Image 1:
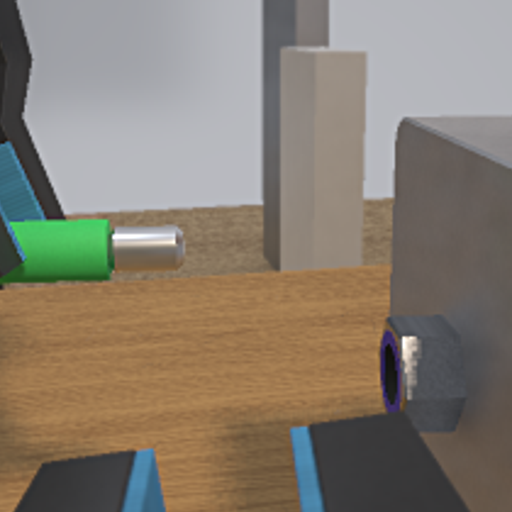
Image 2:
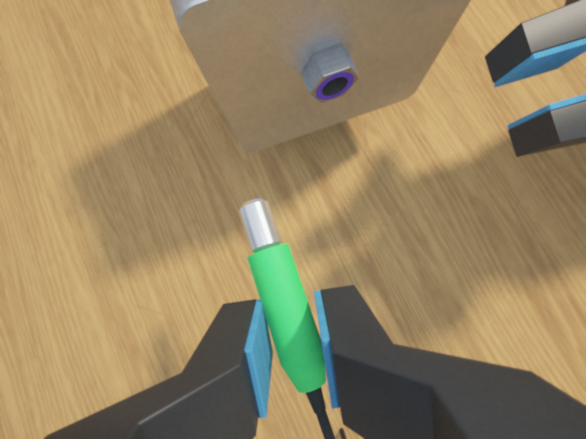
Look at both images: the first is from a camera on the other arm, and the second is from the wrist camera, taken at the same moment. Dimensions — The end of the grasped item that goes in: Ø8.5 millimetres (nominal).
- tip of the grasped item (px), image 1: (183, 248)
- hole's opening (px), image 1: (390, 374)
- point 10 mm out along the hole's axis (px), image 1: (324, 376)
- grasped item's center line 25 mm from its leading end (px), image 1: (50, 251)
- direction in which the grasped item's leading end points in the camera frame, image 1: [1.00, -0.02, 0.05]
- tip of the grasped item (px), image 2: (252, 202)
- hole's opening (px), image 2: (334, 86)
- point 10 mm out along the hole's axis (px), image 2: (345, 112)
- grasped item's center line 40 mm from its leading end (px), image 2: (299, 348)
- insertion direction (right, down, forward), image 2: [-0.32, -0.93, 0.18]
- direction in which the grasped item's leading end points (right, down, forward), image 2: [-0.32, -0.93, 0.18]
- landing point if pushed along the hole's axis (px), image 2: (220, 105)
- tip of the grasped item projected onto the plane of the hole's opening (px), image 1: (347, 244)
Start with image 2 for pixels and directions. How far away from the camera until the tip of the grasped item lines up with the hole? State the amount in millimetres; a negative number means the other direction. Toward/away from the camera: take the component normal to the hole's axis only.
+14.8
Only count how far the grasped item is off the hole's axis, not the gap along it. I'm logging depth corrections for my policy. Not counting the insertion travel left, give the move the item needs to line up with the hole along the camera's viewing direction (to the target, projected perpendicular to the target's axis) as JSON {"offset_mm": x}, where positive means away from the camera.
{"offset_mm": 14.8}
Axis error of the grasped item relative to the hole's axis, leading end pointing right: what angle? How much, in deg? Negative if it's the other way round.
0
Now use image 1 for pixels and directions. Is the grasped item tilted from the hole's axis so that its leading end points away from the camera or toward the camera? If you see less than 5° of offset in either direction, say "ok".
ok
